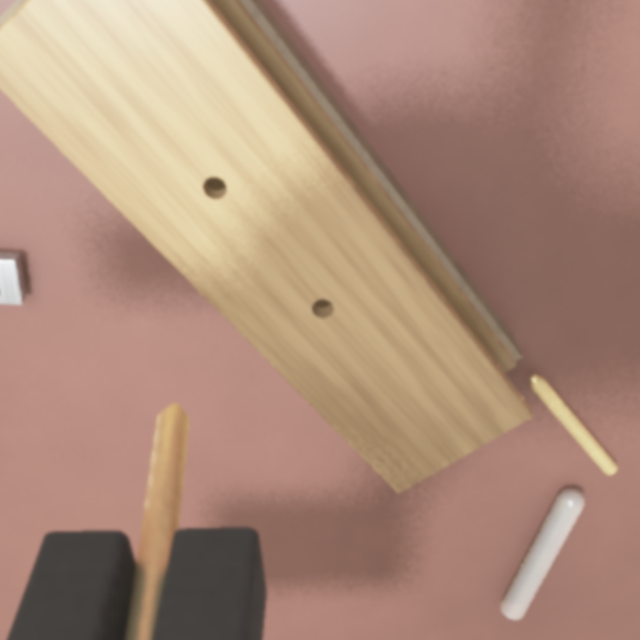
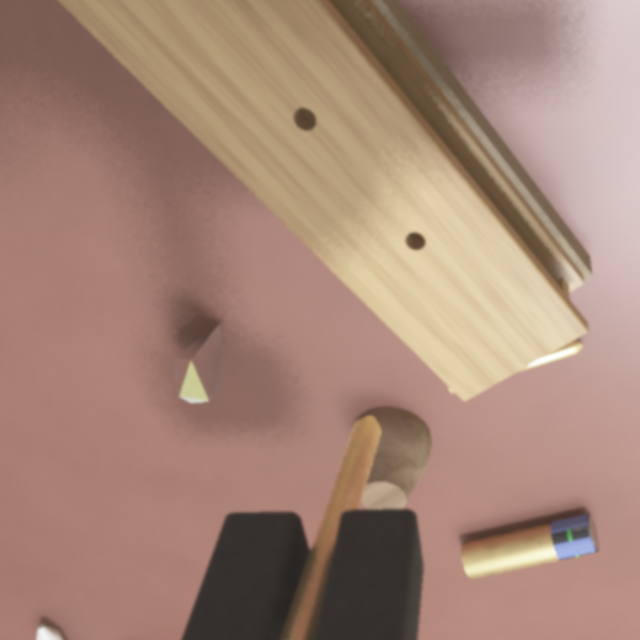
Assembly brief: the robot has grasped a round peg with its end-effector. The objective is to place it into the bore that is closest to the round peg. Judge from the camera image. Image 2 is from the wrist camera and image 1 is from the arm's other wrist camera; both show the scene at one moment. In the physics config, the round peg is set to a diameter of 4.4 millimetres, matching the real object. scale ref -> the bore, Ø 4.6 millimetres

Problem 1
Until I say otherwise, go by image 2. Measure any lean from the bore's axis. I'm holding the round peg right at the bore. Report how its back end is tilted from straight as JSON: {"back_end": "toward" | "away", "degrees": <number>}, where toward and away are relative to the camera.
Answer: {"back_end": "toward", "degrees": 6}
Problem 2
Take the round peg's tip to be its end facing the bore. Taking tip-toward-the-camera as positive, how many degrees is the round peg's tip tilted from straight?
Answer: -6 degrees
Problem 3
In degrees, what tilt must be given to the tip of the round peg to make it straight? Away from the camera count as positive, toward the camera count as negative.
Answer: -6°
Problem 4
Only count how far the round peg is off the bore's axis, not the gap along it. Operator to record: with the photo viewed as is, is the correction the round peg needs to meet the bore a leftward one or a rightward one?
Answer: Rightward
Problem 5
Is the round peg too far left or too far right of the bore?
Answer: left
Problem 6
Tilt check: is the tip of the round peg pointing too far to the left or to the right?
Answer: right
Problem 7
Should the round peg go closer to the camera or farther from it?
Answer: Farther
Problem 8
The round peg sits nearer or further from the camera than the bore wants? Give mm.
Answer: Nearer, 5.1 mm.
